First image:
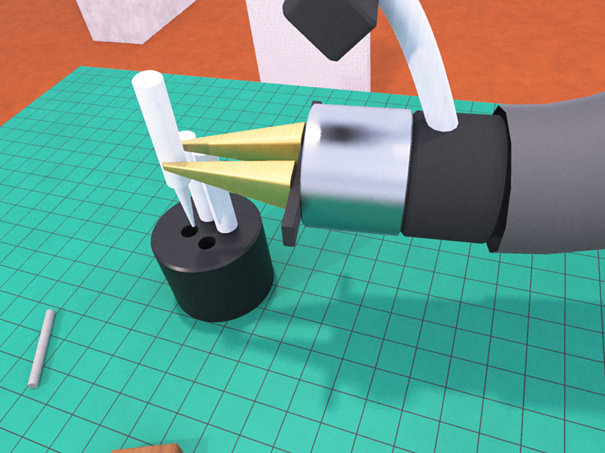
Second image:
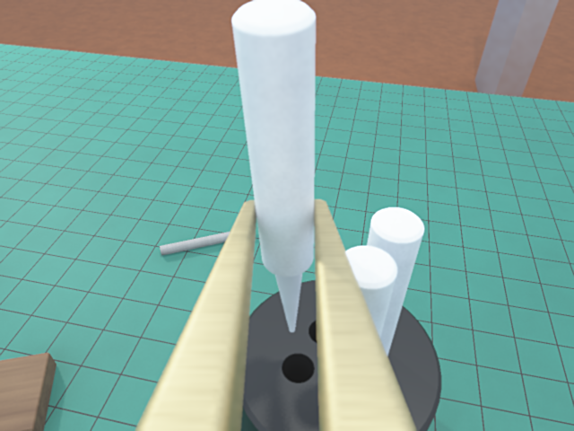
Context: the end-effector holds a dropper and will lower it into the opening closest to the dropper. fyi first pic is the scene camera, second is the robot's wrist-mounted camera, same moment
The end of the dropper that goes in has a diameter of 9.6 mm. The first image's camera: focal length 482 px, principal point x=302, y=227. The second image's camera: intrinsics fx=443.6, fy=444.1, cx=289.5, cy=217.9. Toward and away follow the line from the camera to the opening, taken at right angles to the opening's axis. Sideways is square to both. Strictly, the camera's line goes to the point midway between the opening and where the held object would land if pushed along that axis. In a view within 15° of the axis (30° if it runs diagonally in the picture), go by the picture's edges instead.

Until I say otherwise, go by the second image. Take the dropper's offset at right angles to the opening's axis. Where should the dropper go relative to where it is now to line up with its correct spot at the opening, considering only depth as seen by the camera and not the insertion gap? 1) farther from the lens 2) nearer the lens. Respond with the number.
2
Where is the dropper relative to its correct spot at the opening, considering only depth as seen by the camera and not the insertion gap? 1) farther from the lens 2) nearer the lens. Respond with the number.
1
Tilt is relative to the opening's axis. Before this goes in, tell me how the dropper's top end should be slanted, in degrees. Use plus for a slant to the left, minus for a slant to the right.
-3°
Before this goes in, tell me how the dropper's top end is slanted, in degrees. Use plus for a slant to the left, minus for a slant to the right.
+3°
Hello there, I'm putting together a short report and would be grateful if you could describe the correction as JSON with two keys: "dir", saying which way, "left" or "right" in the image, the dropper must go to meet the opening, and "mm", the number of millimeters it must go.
{"dir": "right", "mm": 3}
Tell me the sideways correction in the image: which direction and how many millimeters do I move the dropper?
Right, 3 mm
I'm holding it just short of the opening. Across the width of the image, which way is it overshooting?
To the left.
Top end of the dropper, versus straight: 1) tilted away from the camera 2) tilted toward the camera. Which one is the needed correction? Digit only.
1
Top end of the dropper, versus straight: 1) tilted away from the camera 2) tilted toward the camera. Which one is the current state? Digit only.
2
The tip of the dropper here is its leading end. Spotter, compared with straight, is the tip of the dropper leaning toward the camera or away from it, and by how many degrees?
Away from the camera, 5°
